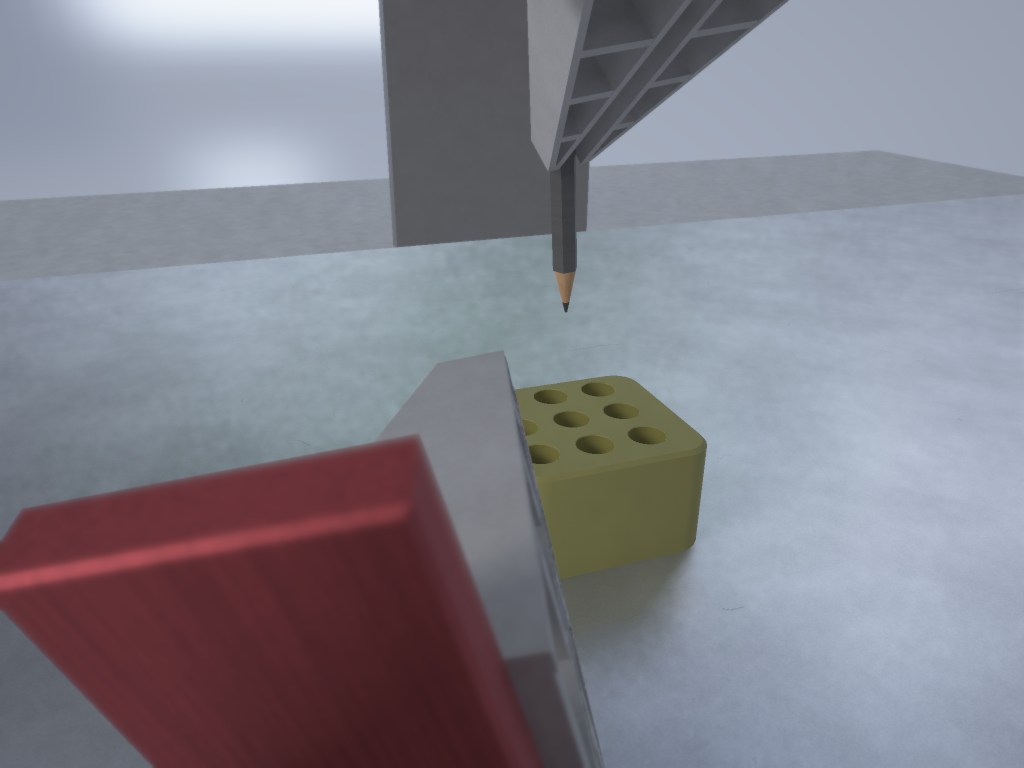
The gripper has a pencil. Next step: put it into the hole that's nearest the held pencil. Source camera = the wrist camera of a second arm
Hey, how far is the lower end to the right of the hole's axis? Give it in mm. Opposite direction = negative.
-4
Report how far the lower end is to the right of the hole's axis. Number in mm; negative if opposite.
-4
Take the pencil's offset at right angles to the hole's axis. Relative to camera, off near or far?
Far
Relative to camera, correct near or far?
Near
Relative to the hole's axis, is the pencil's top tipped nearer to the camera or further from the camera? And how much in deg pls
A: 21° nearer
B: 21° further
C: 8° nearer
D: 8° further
C
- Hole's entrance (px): (571, 418)
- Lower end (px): (566, 311)
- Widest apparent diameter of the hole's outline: 36 px
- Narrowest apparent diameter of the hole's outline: 16 px
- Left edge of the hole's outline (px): (553, 417)
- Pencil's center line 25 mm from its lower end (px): (564, 248)
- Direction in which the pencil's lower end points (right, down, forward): [0.06, 0.85, 0.53]
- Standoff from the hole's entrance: 43 mm
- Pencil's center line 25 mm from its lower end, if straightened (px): (568, 245)
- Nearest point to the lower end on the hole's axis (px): (575, 313)
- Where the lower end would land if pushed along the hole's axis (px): (562, 416)
